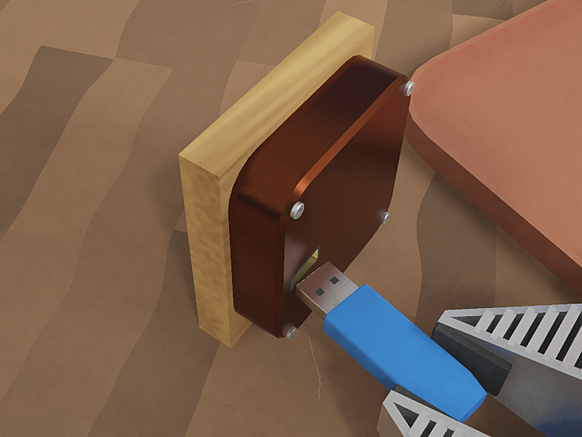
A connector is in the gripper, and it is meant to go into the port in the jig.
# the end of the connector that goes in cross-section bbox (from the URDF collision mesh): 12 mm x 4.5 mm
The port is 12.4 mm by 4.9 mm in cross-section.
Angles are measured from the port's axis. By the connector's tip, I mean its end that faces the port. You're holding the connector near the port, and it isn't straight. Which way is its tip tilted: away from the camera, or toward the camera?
away

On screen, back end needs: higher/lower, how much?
Higher, 10°

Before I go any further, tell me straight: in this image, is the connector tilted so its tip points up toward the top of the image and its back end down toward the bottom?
Yes

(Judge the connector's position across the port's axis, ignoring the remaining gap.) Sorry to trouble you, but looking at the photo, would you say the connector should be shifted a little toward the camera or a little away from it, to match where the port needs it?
toward

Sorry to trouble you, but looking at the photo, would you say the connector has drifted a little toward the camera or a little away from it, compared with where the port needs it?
away

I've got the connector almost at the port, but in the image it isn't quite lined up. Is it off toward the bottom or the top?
bottom

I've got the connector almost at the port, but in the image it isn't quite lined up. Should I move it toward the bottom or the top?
top

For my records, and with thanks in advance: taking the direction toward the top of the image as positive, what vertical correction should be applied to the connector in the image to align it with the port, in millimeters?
+1.1 mm
